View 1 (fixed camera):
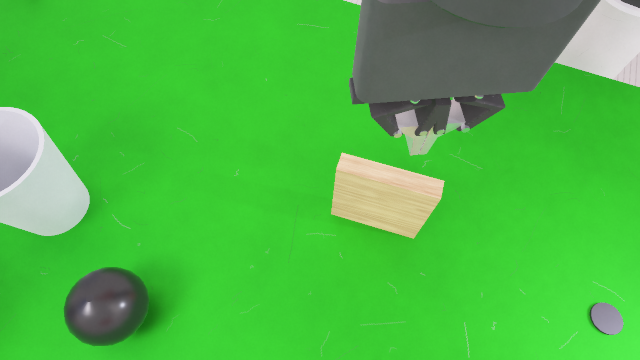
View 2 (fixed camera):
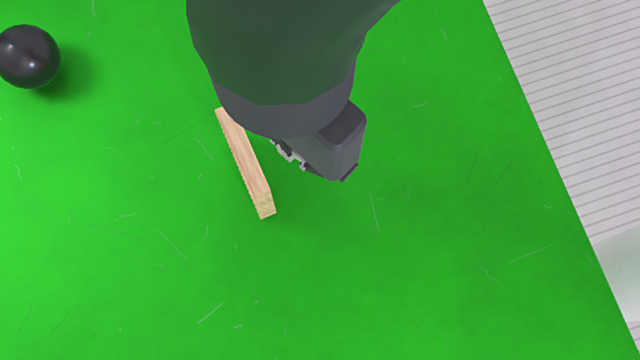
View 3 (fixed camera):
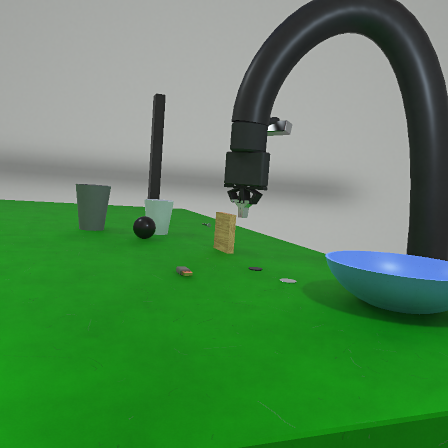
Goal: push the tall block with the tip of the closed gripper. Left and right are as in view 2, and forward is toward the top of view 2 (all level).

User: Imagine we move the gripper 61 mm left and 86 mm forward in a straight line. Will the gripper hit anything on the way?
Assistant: No
